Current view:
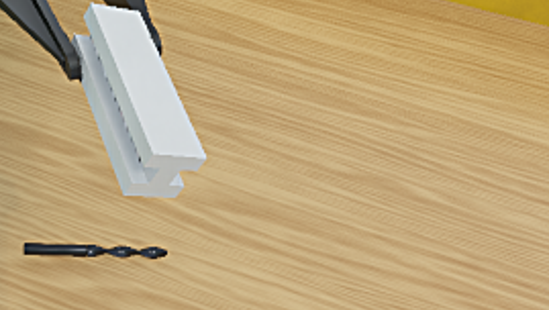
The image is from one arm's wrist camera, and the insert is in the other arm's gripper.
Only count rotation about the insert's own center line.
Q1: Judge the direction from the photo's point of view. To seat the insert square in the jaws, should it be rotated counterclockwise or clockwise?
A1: counterclockwise
